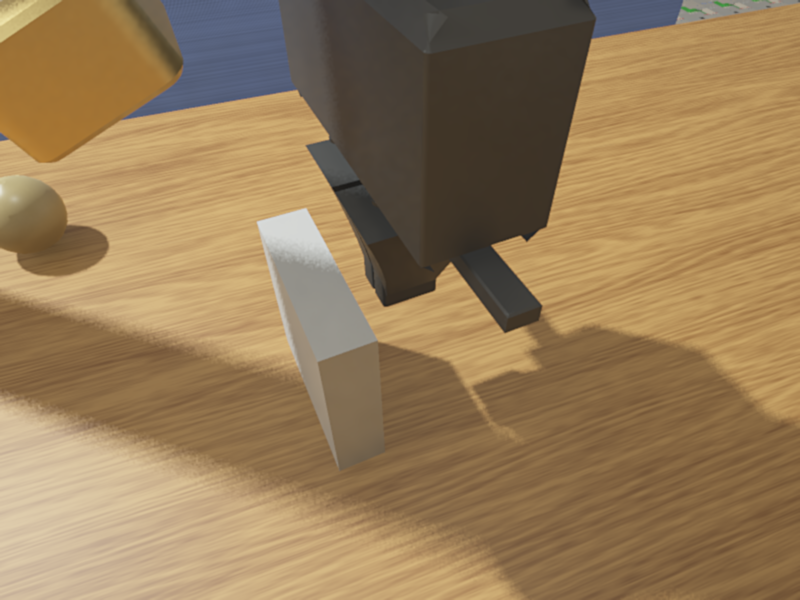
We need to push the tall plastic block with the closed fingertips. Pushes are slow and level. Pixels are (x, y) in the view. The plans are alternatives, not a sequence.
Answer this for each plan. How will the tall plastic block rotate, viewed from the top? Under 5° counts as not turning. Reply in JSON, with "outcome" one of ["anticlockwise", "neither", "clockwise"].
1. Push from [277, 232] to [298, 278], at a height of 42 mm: {"outcome": "neither"}
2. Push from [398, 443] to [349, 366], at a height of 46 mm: {"outcome": "neither"}
